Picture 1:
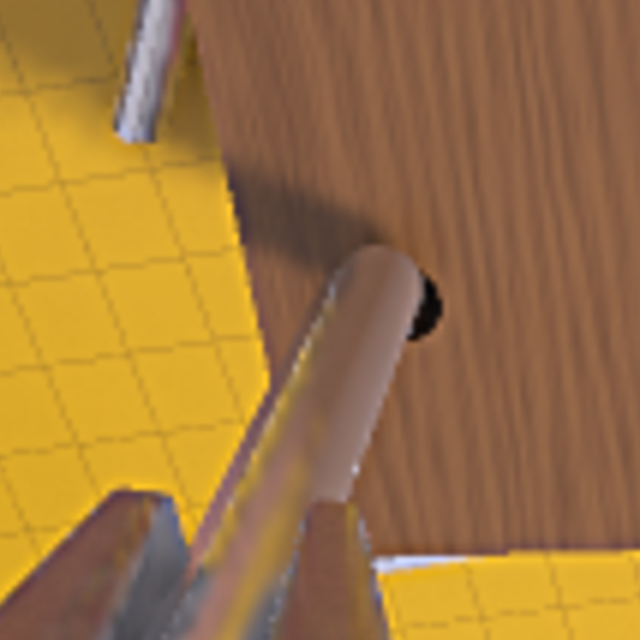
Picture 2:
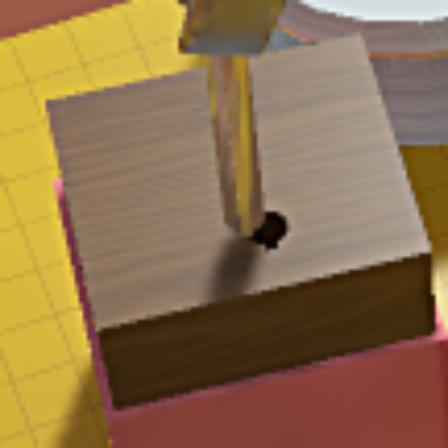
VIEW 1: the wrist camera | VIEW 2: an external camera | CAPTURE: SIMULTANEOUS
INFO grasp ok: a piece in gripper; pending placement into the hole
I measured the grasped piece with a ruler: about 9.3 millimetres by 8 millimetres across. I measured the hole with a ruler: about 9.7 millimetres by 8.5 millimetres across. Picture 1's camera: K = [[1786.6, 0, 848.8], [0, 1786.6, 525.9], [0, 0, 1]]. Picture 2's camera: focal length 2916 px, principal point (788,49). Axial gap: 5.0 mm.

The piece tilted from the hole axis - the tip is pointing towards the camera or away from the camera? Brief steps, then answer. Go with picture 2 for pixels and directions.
Tip at (244,217)
30 mm back along its center line: (232,111)
If it were straight, that would be at (230,120)
The difference has a component of 8.6 px away from the camera
At about 3.99 px/mm, that's 8.6 / 3.99 = 2.2 mm
Its rear end leans asin(2.2 / 30) = 4° that way, so its tip points towards the camera
So: Towards
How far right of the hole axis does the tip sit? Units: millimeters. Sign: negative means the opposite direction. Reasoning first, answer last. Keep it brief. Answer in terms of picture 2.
Tip at (244,217), hole at (266,227)
Gap along the axis ≈ 5.0 mm
Pushed straight in, it lands at (246,232)
Its miss has a component of 20.7 px left
Scale that way ≈ 5.1 px/mm
Offset = 20.7 / 5.1 = 4.1 mm
So: -4.1
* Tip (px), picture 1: (381,284)
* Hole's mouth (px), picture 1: (400,303)
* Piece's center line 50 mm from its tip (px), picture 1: (268,552)
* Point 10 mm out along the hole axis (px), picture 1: (376,342)
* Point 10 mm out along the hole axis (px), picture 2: (262,196)
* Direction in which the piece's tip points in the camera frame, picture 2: [-0.05, 0.71, 0.70]
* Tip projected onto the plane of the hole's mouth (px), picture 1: (393,265)
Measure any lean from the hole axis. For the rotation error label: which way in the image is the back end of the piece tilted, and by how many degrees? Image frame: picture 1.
Right, 4°
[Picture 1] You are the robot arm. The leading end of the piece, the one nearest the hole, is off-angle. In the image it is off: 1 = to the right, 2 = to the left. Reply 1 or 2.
2
